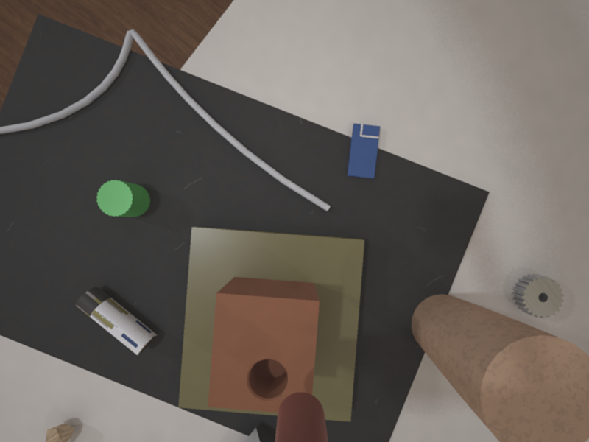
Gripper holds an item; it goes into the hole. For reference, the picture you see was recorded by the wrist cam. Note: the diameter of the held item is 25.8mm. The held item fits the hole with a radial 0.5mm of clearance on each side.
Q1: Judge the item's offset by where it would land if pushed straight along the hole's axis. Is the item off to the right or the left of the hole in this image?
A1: The right

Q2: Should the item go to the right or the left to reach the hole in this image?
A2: The left

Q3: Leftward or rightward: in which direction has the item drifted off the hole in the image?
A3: Rightward
